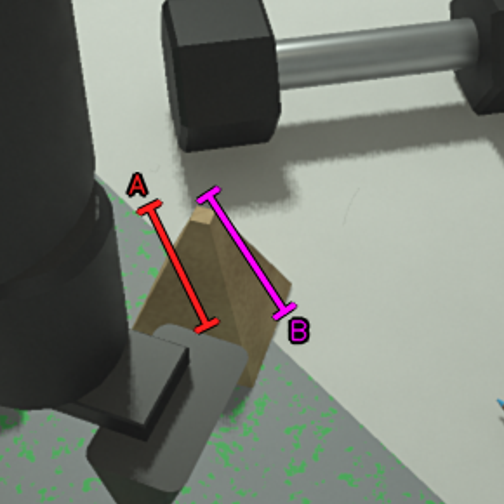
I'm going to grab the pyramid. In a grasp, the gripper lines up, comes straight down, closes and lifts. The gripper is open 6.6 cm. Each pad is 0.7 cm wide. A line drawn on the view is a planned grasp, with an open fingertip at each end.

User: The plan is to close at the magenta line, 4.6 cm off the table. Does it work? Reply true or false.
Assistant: false
